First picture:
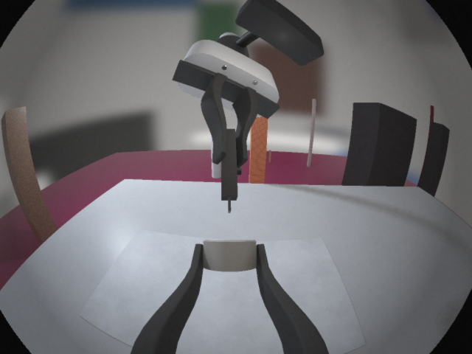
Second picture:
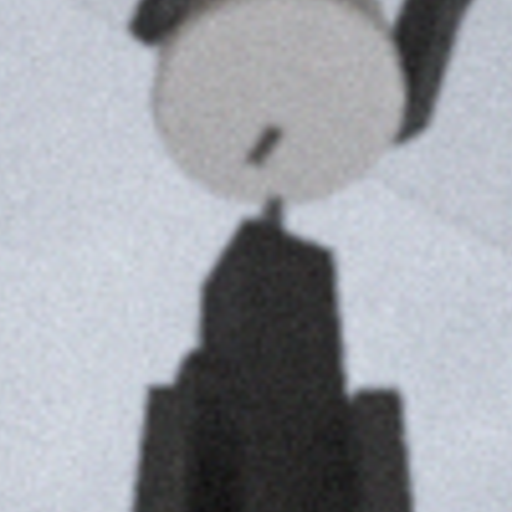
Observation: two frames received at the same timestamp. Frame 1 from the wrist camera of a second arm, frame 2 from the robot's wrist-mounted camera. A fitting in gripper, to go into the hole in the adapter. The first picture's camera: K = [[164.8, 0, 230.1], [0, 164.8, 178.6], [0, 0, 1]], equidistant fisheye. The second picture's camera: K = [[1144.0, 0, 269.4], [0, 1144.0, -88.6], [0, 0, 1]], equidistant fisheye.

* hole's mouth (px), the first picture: (227, 240)
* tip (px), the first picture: (229, 212)
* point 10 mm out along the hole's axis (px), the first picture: (227, 224)
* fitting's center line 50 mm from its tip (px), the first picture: (228, 145)
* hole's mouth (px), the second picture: (264, 145)
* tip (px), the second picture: (265, 214)
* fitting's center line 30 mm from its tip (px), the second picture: (269, 418)
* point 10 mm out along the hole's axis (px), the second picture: (265, 191)
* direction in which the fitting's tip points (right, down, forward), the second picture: [-0.01, -0.38, 0.92]
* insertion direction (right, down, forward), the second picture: [-0.02, -0.34, 0.94]
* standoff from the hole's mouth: 17.5 mm
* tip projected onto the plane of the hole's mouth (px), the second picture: (263, 132)
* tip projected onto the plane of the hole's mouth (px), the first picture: (229, 240)
